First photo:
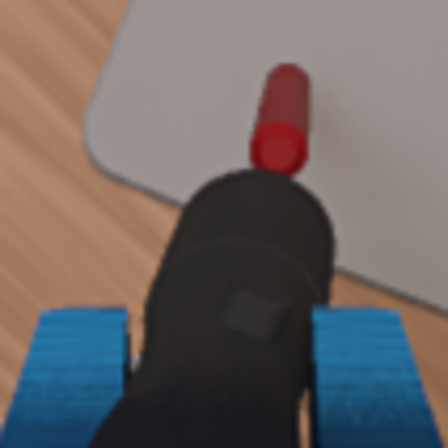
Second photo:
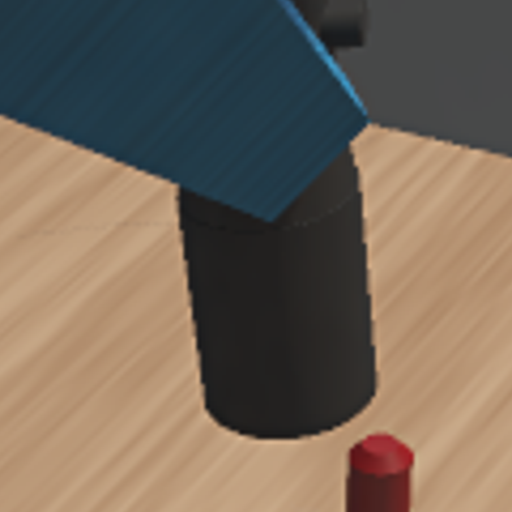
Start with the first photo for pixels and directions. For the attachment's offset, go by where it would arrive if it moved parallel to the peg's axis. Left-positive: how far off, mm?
2 mm

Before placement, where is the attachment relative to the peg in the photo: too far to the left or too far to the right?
It's too far to the left.

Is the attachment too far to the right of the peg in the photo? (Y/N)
N

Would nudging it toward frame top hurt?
No

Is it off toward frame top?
No

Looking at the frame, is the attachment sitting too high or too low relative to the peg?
Too low

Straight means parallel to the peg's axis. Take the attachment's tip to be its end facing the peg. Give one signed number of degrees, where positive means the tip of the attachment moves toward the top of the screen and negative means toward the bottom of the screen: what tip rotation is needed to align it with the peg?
-5.6

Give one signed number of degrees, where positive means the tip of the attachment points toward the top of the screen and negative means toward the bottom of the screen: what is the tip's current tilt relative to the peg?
5.6

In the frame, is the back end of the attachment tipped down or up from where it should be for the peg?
down

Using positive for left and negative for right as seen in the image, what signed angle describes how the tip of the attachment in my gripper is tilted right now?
-2.4°

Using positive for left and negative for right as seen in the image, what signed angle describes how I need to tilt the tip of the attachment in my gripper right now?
2.4°

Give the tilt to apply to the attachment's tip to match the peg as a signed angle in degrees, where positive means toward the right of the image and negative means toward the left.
-2.4°
